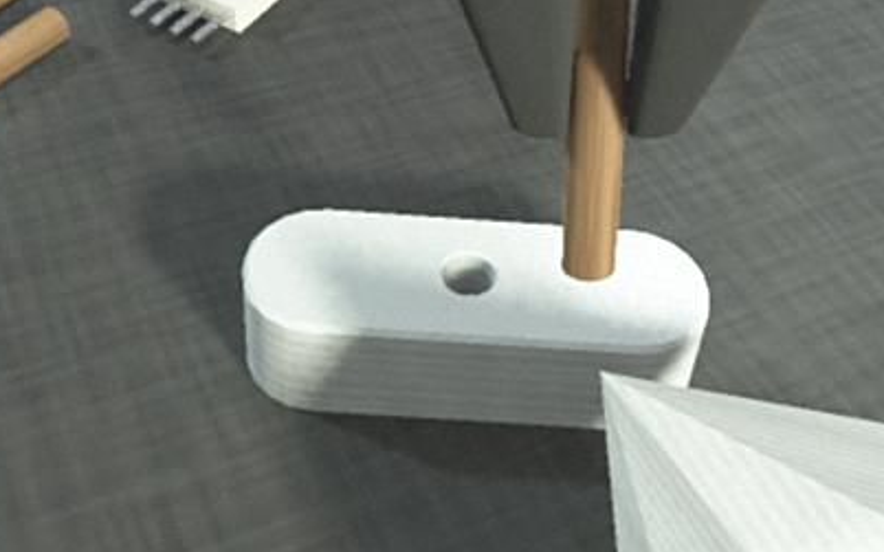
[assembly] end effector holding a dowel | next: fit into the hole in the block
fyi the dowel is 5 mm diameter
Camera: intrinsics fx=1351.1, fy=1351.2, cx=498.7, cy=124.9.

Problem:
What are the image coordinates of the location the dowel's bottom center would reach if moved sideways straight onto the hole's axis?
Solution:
[480, 164]
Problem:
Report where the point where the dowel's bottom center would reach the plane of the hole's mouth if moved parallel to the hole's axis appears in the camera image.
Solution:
[567, 374]
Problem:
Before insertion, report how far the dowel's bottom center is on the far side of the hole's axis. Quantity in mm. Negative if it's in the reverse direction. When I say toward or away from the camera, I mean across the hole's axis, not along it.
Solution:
-11
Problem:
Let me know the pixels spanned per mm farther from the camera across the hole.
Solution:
7.0
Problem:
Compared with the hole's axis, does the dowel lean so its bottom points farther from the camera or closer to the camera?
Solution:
Closer
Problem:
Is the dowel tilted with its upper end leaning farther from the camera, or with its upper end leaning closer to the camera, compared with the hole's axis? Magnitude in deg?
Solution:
14° farther
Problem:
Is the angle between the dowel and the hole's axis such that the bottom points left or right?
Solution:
Right
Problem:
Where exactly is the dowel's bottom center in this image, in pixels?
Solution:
[588, 266]
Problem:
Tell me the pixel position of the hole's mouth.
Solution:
[468, 273]
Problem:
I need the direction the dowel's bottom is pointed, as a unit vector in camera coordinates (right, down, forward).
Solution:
[-0.01, 0.89, 0.46]
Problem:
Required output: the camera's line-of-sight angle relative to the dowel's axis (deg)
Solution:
57
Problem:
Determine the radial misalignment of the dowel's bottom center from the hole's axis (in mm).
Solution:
16
